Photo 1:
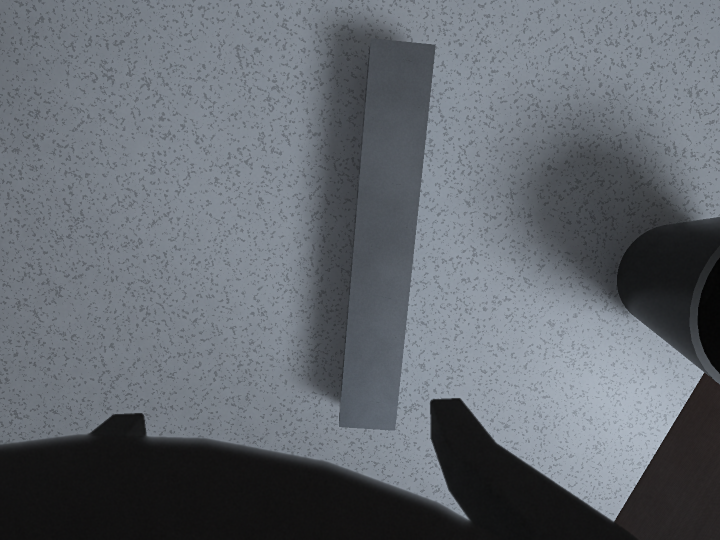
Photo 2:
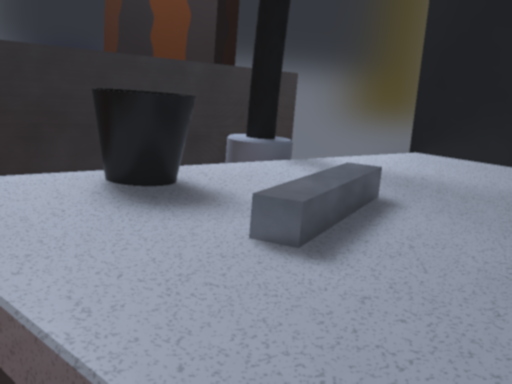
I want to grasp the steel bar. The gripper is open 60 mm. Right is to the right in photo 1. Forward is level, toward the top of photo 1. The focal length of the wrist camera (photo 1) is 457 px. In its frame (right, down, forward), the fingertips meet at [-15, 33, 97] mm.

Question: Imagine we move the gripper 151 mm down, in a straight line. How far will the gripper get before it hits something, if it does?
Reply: About 146 mm

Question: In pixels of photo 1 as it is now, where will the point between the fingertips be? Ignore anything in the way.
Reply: [324, 284]
